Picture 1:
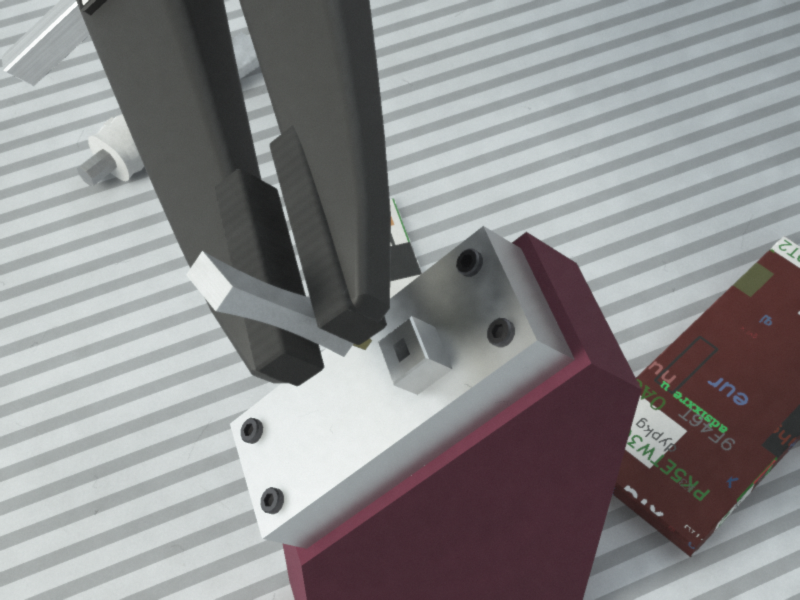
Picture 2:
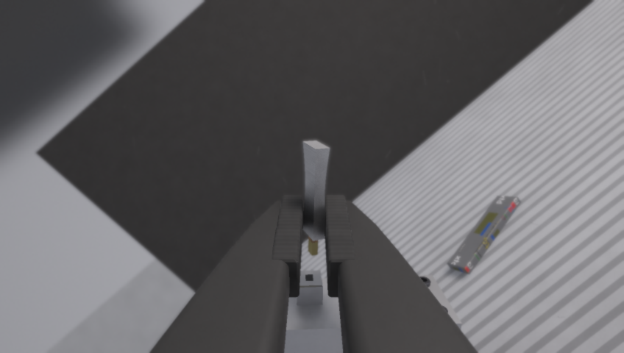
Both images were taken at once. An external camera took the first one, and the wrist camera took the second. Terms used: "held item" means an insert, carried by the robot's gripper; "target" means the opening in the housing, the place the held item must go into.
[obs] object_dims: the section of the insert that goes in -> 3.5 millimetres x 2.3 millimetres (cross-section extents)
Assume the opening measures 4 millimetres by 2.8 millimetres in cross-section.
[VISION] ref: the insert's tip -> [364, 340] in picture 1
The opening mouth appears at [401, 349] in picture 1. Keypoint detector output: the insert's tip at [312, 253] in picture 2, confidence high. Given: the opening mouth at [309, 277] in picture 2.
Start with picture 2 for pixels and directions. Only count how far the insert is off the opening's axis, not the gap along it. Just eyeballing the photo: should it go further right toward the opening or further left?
It should go further left.
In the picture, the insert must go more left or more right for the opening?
More left
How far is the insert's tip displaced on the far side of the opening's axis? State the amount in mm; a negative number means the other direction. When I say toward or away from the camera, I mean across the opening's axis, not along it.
0
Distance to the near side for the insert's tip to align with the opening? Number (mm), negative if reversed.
0
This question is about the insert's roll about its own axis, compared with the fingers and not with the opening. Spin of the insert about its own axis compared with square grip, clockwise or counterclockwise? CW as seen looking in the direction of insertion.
counterclockwise
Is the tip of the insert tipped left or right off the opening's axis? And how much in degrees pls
left, 1°
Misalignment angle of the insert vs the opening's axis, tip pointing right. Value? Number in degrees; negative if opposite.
-1
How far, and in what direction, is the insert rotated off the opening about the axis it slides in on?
19 degrees counterclockwise
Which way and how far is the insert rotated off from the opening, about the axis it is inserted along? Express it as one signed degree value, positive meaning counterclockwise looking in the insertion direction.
+19°
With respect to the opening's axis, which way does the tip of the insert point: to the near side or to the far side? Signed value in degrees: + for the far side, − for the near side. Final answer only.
-1
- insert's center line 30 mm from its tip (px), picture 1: [247, 295]
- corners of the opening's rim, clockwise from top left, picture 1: [392, 345], [403, 337], [410, 354], [399, 362]
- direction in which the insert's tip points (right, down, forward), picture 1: [0.62, 0.27, 0.74]
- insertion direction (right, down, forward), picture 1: [0.61, 0.30, 0.74]
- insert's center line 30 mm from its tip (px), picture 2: [315, 170]
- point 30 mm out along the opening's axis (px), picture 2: [309, 199]
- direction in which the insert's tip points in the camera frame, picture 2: [-0.03, 0.95, 0.32]
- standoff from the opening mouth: 10 mm
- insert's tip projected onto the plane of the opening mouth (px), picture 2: [312, 277]
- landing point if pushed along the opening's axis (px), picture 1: [397, 354]
